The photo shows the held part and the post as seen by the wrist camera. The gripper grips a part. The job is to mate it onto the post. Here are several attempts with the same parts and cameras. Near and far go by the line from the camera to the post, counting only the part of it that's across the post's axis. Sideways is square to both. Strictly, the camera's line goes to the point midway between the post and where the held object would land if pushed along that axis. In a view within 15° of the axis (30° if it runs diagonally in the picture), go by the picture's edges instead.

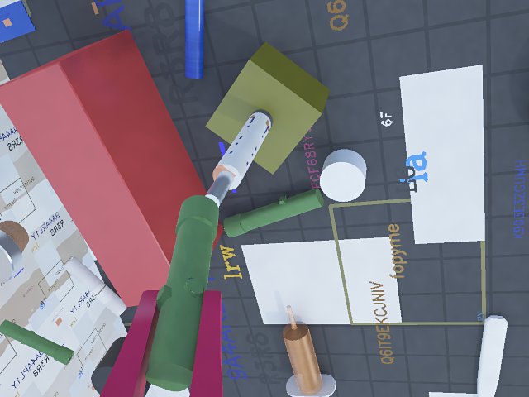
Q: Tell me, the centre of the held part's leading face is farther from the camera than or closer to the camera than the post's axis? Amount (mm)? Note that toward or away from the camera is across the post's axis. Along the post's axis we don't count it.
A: Closer, 2.3 mm
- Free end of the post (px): [211, 202]

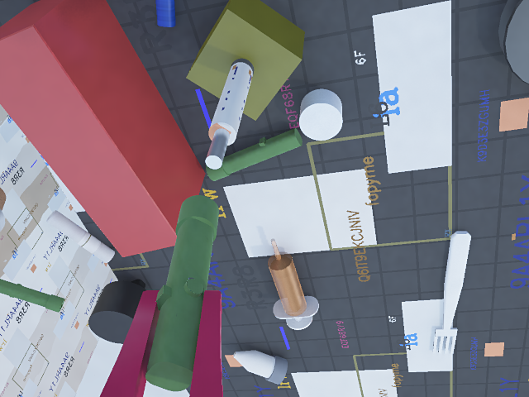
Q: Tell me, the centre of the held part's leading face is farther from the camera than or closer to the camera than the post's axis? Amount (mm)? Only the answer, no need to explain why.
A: Farther, 1.3 mm
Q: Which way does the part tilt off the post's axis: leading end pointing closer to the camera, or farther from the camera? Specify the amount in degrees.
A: Farther, 6°
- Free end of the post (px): [213, 162]

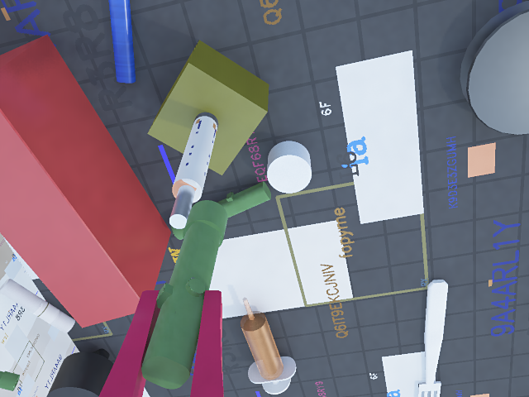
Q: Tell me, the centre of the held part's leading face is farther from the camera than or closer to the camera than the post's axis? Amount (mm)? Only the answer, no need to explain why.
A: Closer, 7.2 mm
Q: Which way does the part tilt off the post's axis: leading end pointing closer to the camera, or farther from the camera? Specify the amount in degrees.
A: Farther, 1°
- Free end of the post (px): [178, 221]

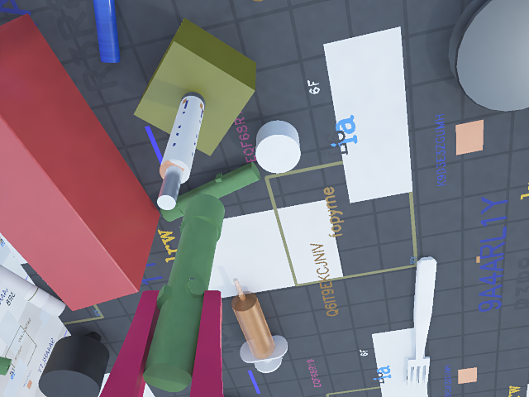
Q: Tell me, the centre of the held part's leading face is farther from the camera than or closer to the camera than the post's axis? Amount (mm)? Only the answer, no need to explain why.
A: Closer, 4.3 mm
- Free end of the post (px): [166, 202]

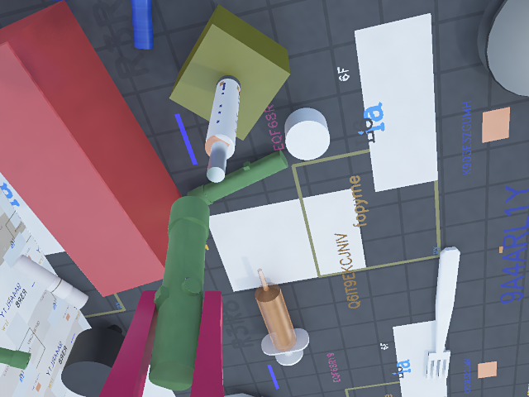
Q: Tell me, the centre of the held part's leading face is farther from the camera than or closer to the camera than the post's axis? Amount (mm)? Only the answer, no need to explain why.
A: Farther, 9.5 mm
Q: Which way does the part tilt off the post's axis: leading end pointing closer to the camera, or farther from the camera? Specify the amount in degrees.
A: Farther, 1°
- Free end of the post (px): [215, 174]

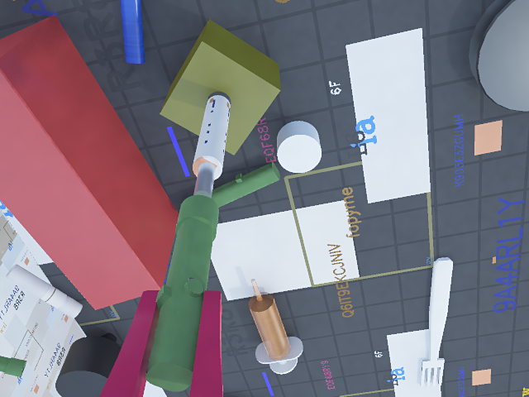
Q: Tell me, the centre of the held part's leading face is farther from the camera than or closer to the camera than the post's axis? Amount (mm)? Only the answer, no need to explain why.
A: Farther, 0.1 mm
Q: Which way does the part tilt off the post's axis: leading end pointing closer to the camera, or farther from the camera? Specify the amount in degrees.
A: 0°
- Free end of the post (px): [202, 197]

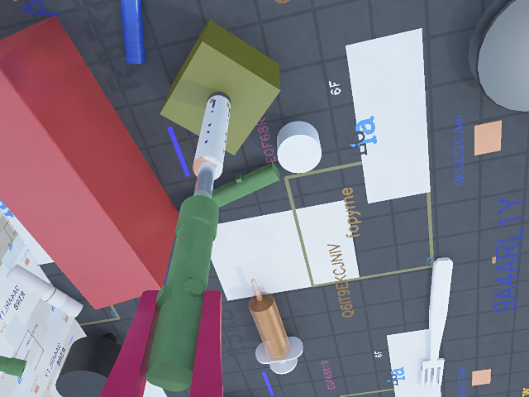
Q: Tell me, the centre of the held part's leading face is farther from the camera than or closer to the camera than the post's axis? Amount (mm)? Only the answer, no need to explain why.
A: 0.0 mm
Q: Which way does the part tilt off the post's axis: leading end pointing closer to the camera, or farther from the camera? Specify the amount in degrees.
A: 0°
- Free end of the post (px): [202, 197]

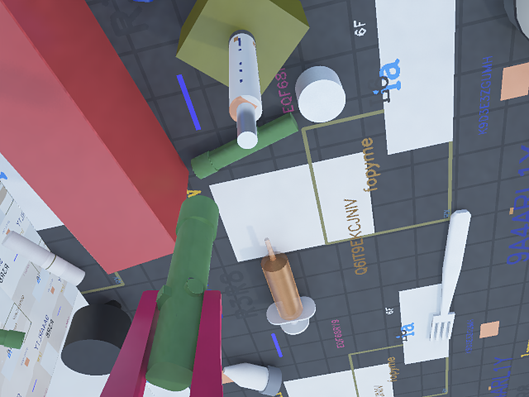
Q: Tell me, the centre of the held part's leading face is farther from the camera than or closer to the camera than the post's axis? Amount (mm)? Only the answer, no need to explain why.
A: Farther, 28.2 mm
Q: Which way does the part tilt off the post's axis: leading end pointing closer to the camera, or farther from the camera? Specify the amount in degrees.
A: Farther, 4°
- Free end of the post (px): [247, 140]
